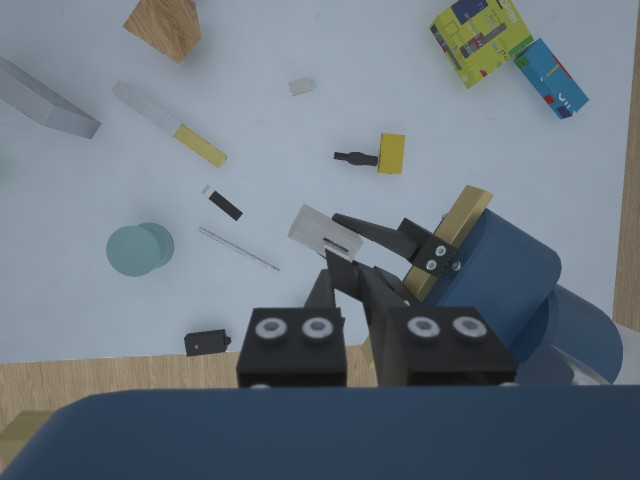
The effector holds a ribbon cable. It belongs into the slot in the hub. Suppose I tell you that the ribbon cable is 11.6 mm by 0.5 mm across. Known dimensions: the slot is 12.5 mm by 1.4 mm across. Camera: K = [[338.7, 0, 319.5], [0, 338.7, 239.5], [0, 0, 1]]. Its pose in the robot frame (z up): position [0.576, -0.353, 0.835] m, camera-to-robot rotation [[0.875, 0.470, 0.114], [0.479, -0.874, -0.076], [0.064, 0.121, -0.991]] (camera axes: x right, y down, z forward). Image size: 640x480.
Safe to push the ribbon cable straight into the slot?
Yes. It's lined up and straight, so slide it straight in.
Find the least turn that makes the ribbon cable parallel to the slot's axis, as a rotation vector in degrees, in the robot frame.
[0, -1, 0]
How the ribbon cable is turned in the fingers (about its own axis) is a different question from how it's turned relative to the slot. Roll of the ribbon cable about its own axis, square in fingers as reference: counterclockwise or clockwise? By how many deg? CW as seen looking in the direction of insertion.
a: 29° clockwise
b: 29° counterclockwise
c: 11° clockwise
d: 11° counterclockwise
a
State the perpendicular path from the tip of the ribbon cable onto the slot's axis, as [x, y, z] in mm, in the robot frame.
[0.3, 0.0, 0.0]
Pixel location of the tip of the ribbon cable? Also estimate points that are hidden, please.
[336, 248]
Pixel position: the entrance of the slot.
[335, 245]
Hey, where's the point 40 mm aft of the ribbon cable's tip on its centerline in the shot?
[345, 283]
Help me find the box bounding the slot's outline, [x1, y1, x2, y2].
[322, 237, 348, 253]
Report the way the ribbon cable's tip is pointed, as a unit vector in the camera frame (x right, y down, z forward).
[-0.02, -0.25, 0.97]
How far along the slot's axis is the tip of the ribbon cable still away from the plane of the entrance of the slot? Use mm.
5.7 mm
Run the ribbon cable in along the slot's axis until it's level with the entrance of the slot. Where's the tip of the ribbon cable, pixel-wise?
[335, 244]
